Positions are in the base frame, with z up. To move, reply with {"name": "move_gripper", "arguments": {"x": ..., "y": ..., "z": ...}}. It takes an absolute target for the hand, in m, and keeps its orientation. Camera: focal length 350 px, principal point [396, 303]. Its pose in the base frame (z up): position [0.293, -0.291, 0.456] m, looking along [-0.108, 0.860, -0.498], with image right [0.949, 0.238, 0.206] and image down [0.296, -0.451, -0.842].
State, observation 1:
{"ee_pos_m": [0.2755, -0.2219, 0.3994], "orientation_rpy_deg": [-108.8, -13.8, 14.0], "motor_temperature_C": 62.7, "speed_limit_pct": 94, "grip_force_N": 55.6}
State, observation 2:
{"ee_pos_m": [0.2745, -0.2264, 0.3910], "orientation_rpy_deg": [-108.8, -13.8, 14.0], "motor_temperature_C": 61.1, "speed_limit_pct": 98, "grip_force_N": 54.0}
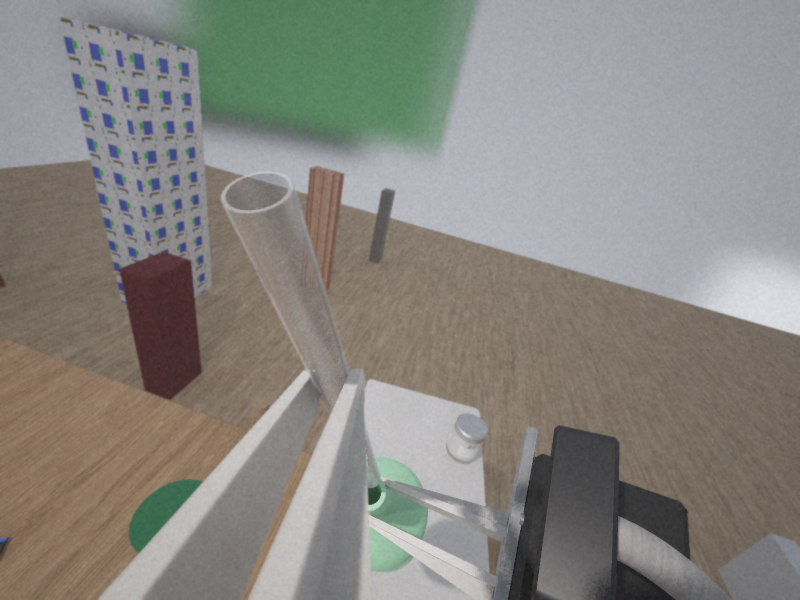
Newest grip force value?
54.0 N
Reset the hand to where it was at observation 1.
{"name": "move_gripper", "arguments": {"x": 0.2755, "y": -0.2219, "z": 0.3994}}
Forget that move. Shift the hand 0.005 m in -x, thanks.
{"name": "move_gripper", "arguments": {"x": 0.2695, "y": -0.2264, "z": 0.3910}}
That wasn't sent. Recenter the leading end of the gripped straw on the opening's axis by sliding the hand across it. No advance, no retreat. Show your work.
Now at [0.2745, -0.2264, 0.3910]
Move by [0.0004, -0.0046, -0.0020]
x: 0.2745 + 0.0004 = 0.2749
y: -0.2264 - 0.0046 = -0.2310
z: 0.3910 - 0.0020 = 0.3890
Answer: {"name": "move_gripper", "arguments": {"x": 0.2749, "y": -0.2310, "z": 0.3890}}
